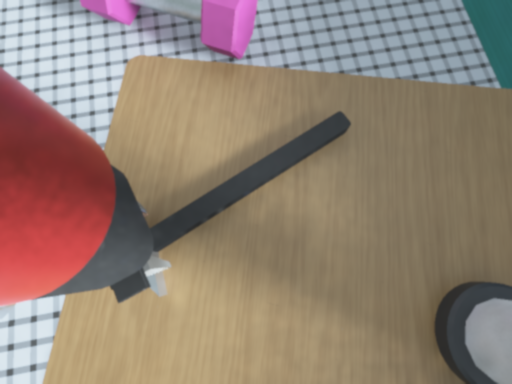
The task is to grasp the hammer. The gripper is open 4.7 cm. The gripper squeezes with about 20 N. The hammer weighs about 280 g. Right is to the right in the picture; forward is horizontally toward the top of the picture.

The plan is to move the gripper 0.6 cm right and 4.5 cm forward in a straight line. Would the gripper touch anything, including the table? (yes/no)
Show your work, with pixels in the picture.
Path of the gripper's tip: (155, 238) to (166, 190)
Height above the table: 1.1 cm to 1.1 cm
After 1.9 cm, a finger hits the hammer at (166, 241).
Answer: yes
